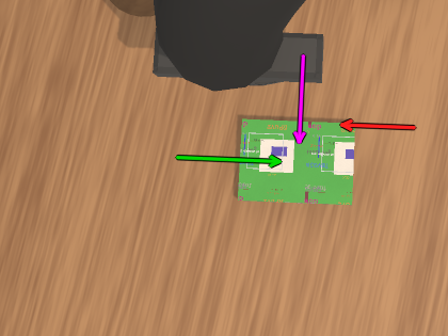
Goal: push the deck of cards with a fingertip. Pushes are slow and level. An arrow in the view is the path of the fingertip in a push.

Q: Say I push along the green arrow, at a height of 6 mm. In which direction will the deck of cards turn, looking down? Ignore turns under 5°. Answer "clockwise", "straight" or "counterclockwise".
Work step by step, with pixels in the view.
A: The push goes from (177, 157) to (279, 161).
In the view, it goes mostly right.
The center of mass is at (297, 162).
The push's line passes through the center of mass.
Pushing right, through the center of mass, slides it with almost no turn.
Answer: straight
